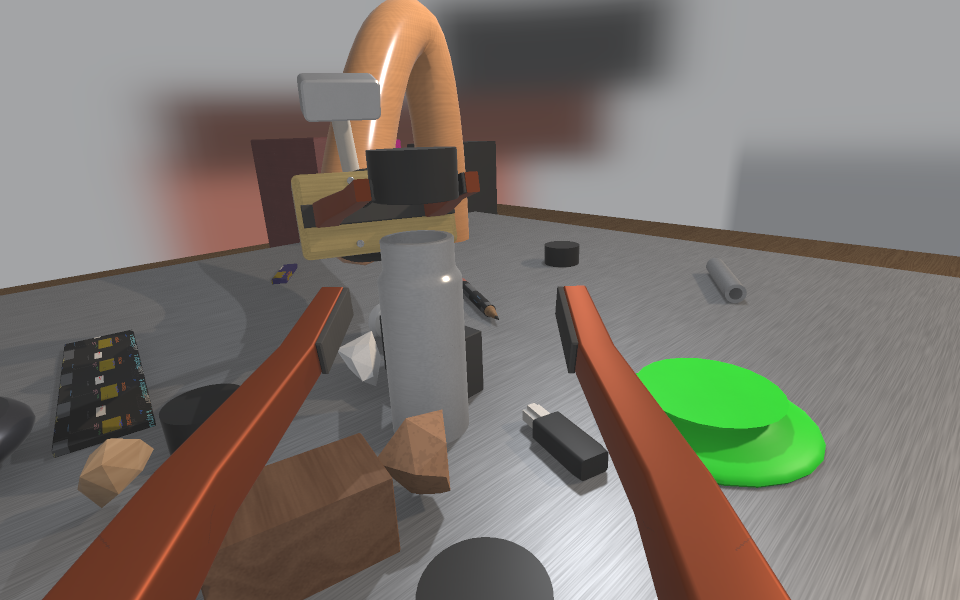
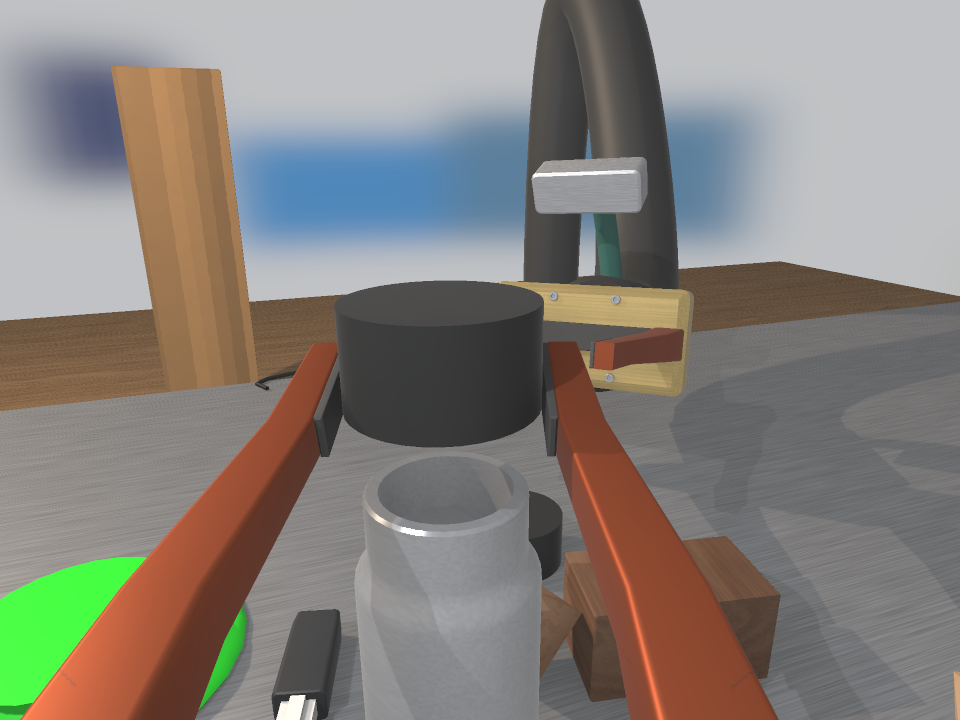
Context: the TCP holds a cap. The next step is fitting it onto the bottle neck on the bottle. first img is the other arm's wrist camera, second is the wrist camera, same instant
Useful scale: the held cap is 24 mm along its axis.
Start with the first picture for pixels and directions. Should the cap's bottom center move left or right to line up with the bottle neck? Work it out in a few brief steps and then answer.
Bottom at (415, 198), bottle neck at (416, 236)
Gap along the axis ≈ 19.6 mm
Pushed straight on, it lands at (418, 237)
Its miss has a component of 1.3 px right
Scale that way ≈ 1.96 px/mm
Offset = 1.3 / 1.96 = 0.7 mm
Answer: Left
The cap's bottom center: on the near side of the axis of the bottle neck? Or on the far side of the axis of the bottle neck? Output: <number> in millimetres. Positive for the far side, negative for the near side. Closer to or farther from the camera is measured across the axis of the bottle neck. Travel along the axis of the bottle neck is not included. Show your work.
The first picture: bottom at (415, 198), bottle neck at (416, 236)
The second picture: bottom at (443, 405), bottle neck at (446, 486)
Let g be the gap along the axis, d the offset away from the first picture's camera, and s the offset to the right in the first picture
s ≈ 0.7 mm
In the first picture it looks 19.0 mm out along the axis: 0.98 g + 0.2 d = 19.0
In the second picture it looks 17.9 mm out along the axis: 0.87 g - 0.46 d + 0.16 s = 17.9
Solving: g = 19.7 mm, d = -1.4 mm
Answer: -1.4
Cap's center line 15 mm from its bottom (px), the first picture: (412, 167)
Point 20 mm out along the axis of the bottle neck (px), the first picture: (413, 197)
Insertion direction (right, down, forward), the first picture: [0.03, 0.94, 0.33]
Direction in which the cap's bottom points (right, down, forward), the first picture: [0.03, 0.94, 0.33]
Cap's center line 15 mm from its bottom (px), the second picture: (441, 340)
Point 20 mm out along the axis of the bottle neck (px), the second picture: (443, 406)
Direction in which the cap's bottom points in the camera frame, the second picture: [0.01, 0.95, 0.31]
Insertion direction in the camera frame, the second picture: [0.01, 0.95, 0.31]
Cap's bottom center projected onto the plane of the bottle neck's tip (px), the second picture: (445, 483)
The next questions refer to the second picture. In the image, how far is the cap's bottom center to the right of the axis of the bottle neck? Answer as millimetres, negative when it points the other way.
-0.2
